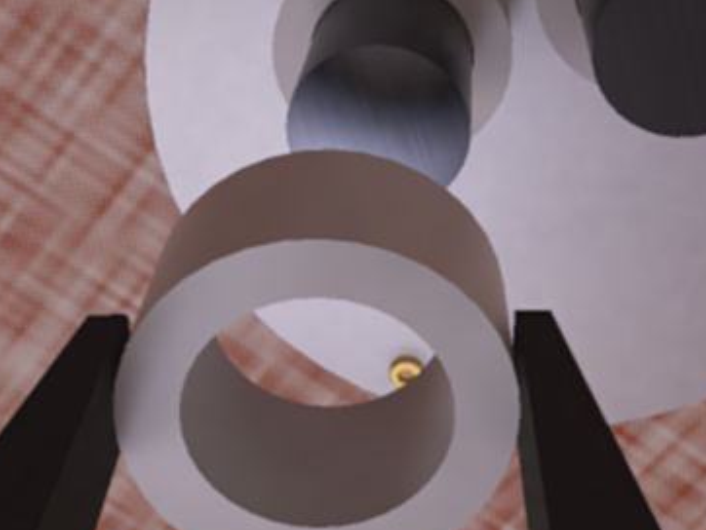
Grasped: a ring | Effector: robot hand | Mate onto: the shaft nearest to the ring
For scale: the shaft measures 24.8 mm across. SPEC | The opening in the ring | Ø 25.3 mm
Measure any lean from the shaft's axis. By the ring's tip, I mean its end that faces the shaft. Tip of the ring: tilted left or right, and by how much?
Left by 3°
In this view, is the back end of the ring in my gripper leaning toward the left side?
No
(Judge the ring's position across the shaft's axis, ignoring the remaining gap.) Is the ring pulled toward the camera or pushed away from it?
pushed
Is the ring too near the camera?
No
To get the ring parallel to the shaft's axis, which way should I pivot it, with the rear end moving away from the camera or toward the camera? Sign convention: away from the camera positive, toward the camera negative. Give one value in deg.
1
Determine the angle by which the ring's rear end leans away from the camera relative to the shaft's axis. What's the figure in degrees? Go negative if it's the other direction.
-1
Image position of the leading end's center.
(329, 306)
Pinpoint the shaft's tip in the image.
(378, 131)
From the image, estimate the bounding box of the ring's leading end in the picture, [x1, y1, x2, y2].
[152, 148, 503, 450]
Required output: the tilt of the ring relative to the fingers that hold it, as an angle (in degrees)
0°
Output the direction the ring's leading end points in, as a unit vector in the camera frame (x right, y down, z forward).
[-0.03, -0.32, 0.95]
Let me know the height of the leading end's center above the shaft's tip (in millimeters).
36 mm
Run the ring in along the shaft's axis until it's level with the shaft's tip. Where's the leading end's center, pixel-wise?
(361, 152)
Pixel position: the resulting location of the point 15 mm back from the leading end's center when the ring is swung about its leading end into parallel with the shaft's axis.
(311, 397)
